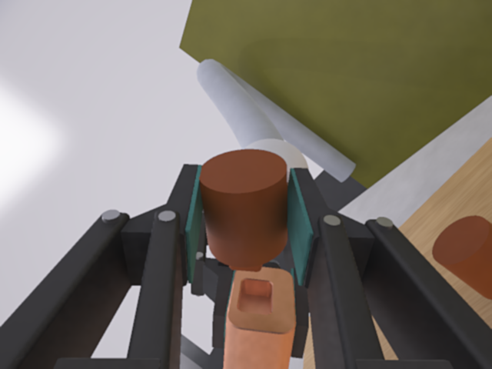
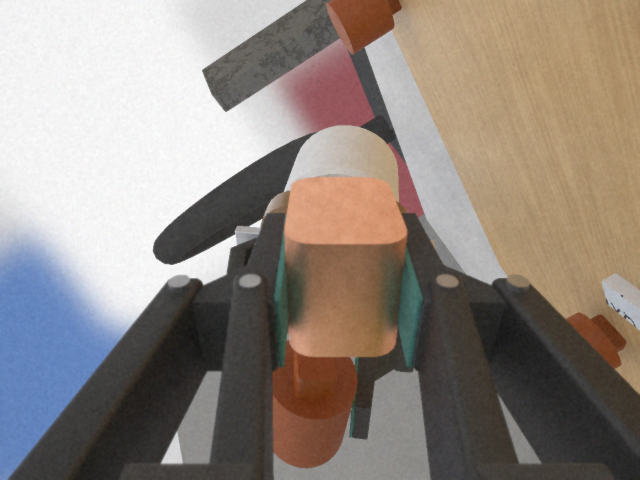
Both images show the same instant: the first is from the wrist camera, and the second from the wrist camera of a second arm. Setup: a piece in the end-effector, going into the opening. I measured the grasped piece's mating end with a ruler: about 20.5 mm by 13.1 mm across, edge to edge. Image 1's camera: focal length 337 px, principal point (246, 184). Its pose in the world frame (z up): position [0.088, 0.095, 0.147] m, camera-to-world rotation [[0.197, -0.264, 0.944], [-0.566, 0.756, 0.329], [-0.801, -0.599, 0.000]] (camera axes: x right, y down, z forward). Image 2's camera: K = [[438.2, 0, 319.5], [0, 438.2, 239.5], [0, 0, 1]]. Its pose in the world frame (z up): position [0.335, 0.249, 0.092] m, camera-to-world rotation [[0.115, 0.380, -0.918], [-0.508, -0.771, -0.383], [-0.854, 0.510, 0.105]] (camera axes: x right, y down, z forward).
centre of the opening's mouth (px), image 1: (255, 295)
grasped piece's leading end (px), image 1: (249, 254)
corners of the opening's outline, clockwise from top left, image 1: (242, 278), (272, 281), (271, 314), (237, 310)
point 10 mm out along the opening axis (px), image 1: (257, 277)
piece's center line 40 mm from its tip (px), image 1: (242, 168)
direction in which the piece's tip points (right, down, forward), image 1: [0.06, 0.87, 0.48]
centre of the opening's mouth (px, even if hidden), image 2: (329, 306)
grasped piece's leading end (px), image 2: (315, 355)
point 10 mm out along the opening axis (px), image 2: (329, 331)
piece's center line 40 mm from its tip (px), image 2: (304, 422)
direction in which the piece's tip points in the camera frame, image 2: [0.12, -0.81, -0.58]
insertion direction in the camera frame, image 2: [0.00, -0.88, -0.47]
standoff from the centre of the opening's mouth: 24.4 mm
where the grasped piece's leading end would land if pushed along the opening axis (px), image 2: (315, 296)
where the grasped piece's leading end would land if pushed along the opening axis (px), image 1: (245, 301)
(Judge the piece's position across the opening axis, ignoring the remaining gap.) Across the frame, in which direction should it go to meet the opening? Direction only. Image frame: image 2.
right
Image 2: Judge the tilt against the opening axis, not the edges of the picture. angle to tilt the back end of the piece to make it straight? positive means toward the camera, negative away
+7°
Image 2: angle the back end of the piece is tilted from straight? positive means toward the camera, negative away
-7°
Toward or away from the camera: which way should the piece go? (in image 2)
Toward the camera
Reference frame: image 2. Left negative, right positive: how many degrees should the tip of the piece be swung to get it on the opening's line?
-7°
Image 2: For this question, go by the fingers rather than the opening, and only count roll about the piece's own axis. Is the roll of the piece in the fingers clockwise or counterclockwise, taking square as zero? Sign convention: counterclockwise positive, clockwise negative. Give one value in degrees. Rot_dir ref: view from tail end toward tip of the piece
-12
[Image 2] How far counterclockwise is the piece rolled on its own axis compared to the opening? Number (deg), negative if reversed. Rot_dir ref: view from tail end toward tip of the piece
-5
